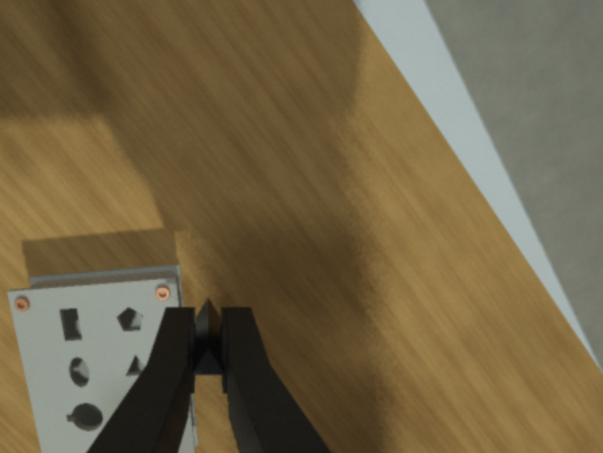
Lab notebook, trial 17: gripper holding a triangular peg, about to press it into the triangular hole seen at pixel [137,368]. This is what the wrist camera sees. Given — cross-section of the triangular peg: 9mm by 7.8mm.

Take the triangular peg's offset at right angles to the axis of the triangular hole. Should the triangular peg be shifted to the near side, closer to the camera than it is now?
No
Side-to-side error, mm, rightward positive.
23 mm
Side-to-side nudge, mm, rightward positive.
-23 mm
